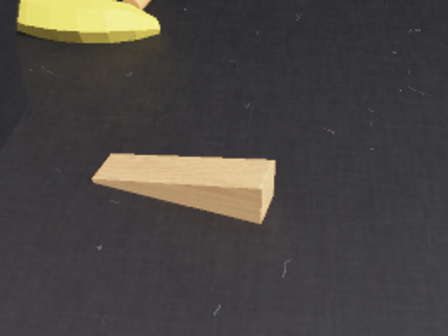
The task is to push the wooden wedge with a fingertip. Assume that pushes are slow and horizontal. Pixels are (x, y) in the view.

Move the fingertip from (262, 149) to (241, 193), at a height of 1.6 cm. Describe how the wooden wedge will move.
It slides, and turns clockwise by about 30° (seen from above).
